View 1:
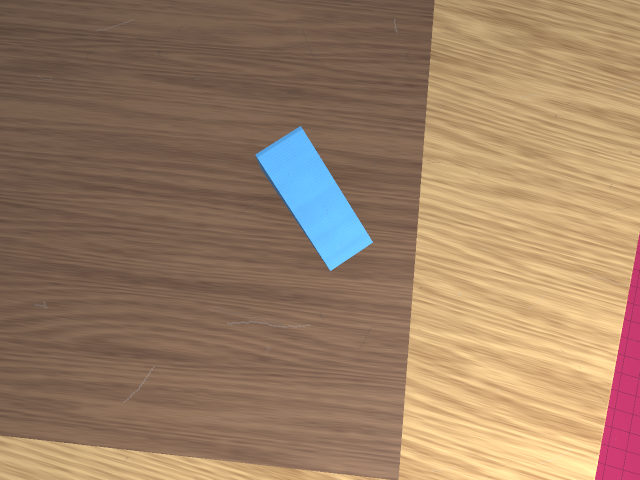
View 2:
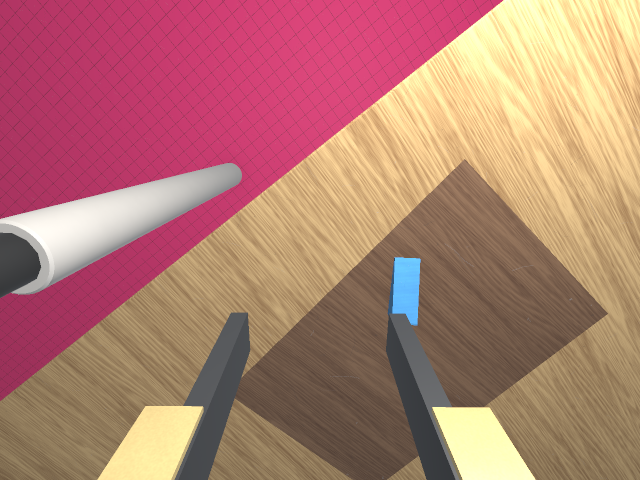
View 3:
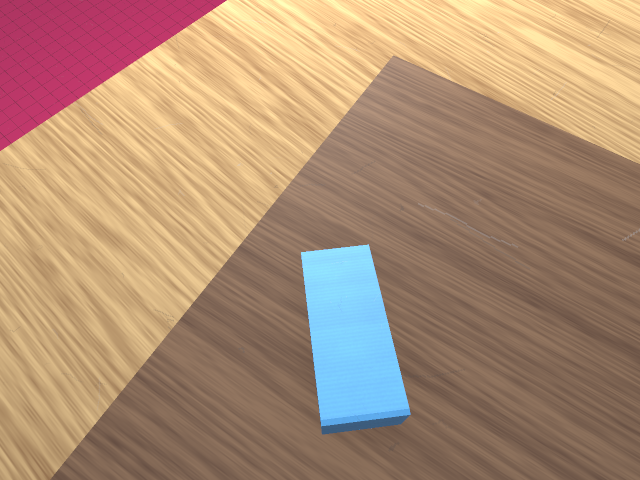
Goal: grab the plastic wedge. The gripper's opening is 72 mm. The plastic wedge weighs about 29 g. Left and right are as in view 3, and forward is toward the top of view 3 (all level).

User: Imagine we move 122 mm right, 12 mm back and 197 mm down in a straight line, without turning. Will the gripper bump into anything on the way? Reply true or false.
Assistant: false
